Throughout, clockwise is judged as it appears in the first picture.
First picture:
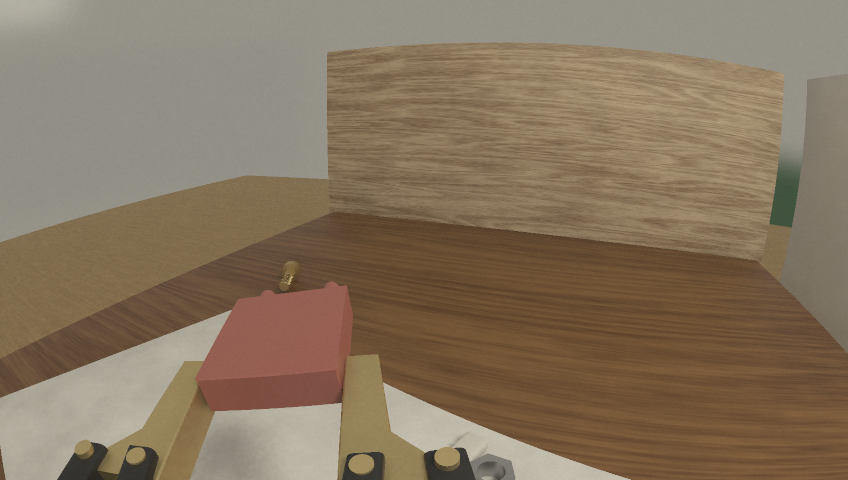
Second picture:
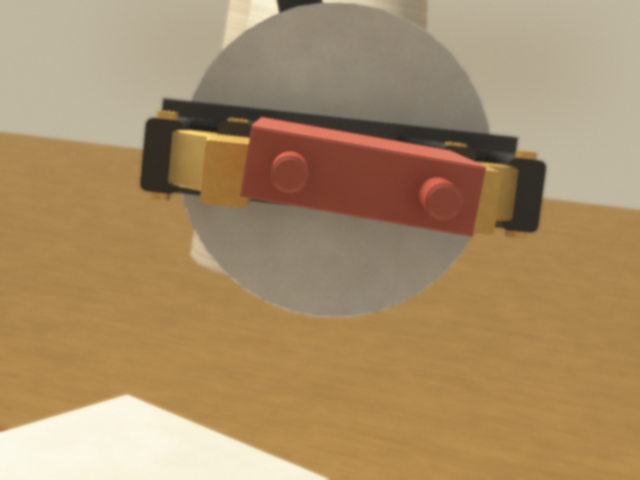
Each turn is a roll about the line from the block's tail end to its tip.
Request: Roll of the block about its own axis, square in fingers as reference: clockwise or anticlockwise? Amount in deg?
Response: Anticlockwise, 3.8 deg
